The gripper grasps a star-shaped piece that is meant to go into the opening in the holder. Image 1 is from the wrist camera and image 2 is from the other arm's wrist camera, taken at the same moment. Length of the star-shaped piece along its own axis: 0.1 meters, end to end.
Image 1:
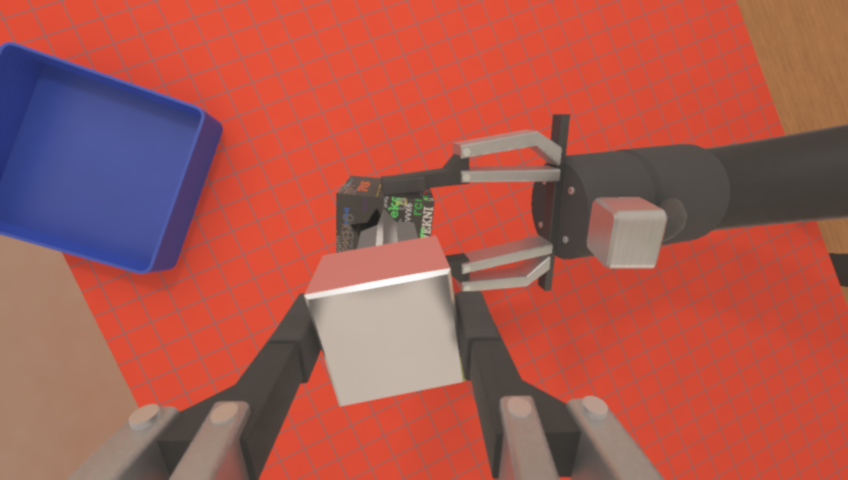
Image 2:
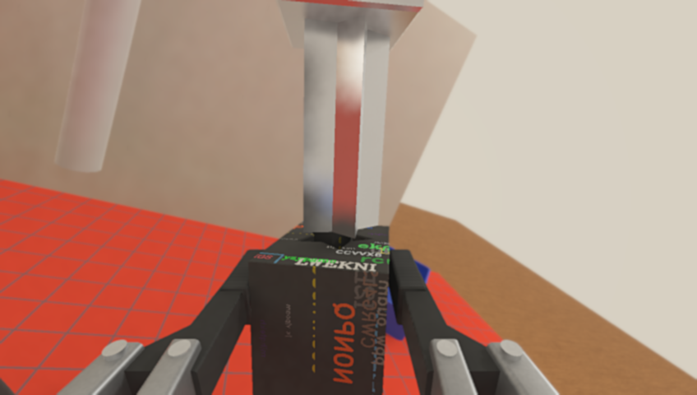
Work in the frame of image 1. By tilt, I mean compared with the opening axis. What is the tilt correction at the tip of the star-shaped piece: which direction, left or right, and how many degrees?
Right, 2.5°
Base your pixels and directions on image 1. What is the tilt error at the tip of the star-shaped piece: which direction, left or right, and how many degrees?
Left, 2.5°
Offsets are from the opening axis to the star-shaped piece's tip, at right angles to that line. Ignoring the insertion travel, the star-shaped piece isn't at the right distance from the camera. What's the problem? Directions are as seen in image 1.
It's too close to the camera.
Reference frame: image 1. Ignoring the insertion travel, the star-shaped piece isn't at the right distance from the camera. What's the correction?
Move it farther from the camera.
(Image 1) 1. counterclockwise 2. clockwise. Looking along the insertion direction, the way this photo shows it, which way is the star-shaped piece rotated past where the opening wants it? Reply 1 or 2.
1
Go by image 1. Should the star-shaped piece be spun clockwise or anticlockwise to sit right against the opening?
clockwise
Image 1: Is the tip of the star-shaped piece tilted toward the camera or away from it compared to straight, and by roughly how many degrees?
Away from the camera, 1.5°
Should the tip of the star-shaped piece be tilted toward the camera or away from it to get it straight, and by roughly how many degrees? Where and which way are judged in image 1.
Toward the camera, 1.5°
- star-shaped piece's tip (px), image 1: (389, 235)
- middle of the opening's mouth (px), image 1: (375, 234)
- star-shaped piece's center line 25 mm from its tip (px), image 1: (389, 251)
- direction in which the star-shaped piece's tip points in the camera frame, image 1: [-0.11, -0.34, 0.93]
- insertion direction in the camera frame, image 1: [-0.06, -0.36, 0.93]
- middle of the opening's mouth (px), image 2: (334, 236)
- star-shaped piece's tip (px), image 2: (338, 224)
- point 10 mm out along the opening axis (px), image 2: (334, 213)
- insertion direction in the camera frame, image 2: [-0.02, 0.99, 0.15]
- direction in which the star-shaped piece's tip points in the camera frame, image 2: [-0.04, 0.98, 0.20]
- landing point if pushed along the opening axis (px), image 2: (337, 242)
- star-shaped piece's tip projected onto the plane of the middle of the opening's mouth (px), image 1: (389, 230)
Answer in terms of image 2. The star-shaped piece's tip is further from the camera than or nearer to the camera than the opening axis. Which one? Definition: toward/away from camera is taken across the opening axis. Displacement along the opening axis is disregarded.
nearer
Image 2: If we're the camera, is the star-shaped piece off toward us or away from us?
toward us
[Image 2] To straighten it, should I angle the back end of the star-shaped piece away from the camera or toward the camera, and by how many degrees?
Away from the camera, 2.8 degrees
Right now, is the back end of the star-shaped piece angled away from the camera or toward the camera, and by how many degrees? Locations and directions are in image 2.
Toward the camera, 2.8 degrees
